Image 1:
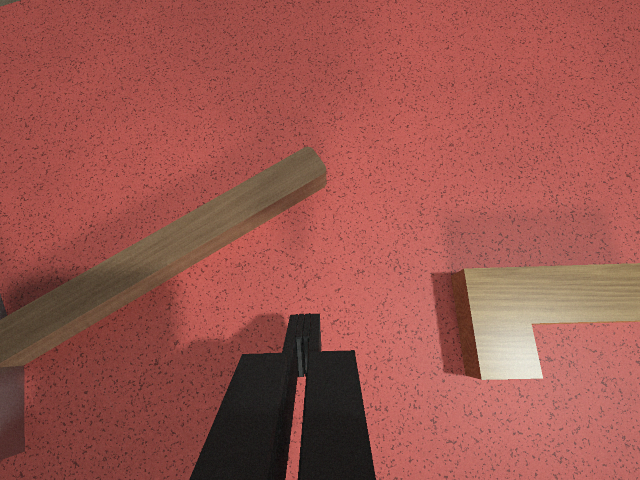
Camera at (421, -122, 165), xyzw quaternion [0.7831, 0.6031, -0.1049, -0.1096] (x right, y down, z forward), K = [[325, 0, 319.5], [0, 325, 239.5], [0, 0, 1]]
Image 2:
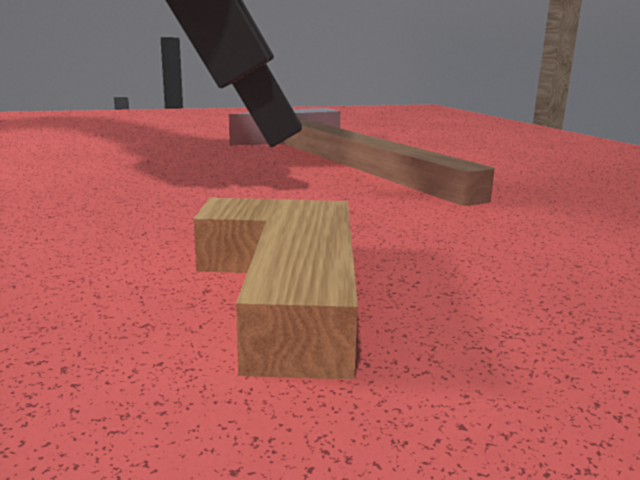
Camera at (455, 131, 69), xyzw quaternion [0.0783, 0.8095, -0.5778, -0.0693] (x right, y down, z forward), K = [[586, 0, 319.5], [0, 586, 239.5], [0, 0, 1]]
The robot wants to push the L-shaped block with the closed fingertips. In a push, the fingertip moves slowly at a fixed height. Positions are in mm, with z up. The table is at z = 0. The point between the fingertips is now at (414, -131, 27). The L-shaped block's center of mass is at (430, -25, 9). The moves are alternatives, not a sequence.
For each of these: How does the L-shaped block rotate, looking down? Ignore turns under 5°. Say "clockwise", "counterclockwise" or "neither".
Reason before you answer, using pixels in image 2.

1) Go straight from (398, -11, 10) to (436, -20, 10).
Center of mass: (289, 260)
Path: (412, 265) to (272, 261)
Looking along the push, its line passes 6 mm left of the center of mass.
Pushing on the left turns it clockwise.
Answer: clockwise

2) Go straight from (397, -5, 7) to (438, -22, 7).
Center of mass: (289, 260)
Path: (422, 285) to (263, 271)
Looking along the push, its line passes 5 mm left of the center of mass.
Pushing on the left turns it clockwise.
Answer: clockwise

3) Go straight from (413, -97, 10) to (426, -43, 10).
Center of mass: (289, 260)
Path: (302, 191) to (293, 234)
The line of the push goes through the center of mass.
That leaves almost no lever to turn it.
Answer: neither
